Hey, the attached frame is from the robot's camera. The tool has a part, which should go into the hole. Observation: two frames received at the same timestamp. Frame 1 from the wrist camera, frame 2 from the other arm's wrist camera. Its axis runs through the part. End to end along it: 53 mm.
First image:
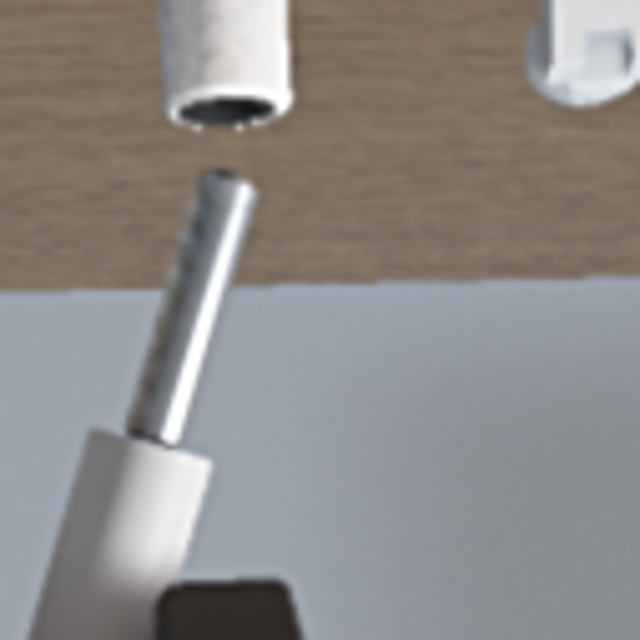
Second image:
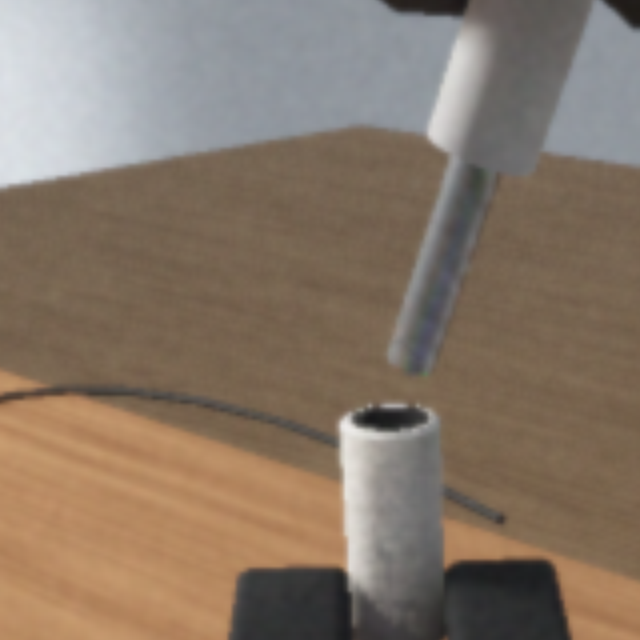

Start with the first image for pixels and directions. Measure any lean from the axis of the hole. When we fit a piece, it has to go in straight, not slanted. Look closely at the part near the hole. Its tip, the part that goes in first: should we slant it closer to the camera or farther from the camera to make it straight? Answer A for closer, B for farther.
B

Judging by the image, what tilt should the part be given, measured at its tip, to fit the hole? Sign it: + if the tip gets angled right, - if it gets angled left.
-20°

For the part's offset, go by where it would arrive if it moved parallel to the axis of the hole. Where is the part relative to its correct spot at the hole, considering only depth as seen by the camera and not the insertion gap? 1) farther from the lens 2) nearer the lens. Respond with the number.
1

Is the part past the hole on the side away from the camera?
Yes

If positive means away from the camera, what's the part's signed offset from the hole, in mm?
+2.7 mm
